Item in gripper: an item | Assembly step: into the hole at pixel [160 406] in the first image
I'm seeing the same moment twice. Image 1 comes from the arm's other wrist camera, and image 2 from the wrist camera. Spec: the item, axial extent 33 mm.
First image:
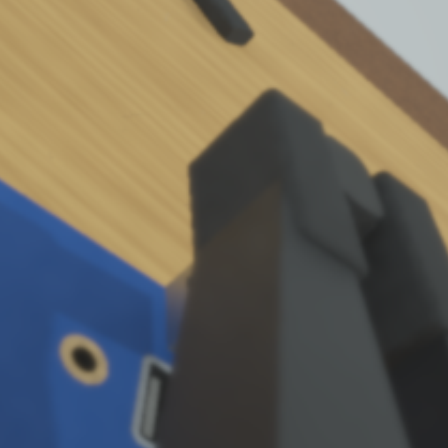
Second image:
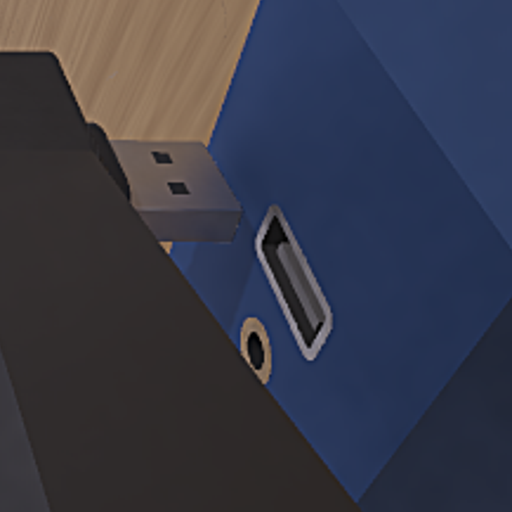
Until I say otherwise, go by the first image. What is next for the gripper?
Tilt the item's back end 2° toward the top of the picture, pivoting on its tip. Twist it 8° clockwise, as seen from its back end. Move the item 6.4 mm toward the bottom of the picture and 10.9 mm toward the viewer. Then push it straight in.
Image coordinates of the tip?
(177, 323)
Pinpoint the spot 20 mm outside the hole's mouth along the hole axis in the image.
(262, 315)
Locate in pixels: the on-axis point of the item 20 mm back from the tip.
(277, 238)
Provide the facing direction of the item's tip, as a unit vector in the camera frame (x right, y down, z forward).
[-0.63, 0.64, 0.43]
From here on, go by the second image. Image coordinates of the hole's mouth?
(291, 279)
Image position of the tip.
(217, 190)
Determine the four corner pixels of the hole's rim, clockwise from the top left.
(275, 212), (327, 318), (308, 351), (260, 246)
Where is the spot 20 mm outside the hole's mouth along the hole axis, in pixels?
(85, 284)
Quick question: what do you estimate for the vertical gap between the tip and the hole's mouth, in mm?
2.8
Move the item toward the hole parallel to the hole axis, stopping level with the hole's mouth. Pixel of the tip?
(243, 189)
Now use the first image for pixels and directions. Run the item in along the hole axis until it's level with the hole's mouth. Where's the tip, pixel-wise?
(165, 335)
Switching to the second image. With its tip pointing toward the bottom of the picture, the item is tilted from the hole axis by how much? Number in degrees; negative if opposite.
2
